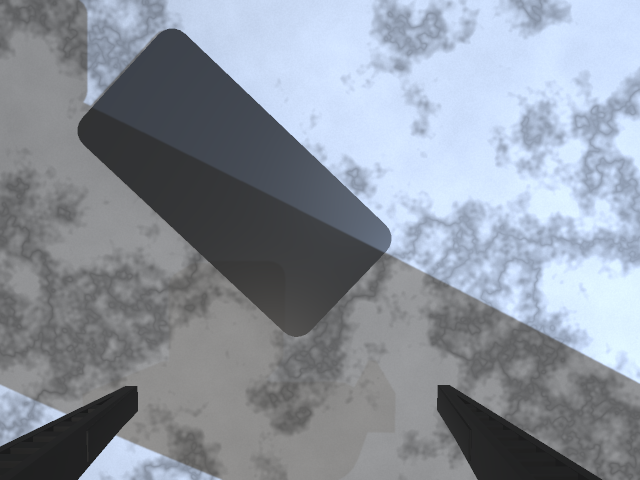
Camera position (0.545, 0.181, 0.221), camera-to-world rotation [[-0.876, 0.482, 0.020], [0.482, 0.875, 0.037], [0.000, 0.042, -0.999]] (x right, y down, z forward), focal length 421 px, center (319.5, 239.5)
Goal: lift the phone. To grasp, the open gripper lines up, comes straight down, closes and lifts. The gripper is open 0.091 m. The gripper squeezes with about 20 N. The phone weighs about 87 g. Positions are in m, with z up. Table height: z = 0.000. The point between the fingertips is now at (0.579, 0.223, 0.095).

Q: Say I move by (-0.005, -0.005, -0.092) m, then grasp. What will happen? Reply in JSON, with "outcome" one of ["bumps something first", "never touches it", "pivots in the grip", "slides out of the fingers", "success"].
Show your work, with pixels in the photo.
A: Open fingertips: (217, 311) and (392, 310)
Their height above the table: 0.004 m
Way in: clear.
The fingers overlap it by 0.006 m from their tips.
They meet a corner or a slope.
That's too steep for friction to hold.
Answer: {"outcome": "slides out of the fingers"}

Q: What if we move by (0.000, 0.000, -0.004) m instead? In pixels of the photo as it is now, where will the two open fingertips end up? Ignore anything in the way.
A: (144, 392) and (433, 391)

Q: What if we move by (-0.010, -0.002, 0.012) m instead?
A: (146, 394) and (477, 393)
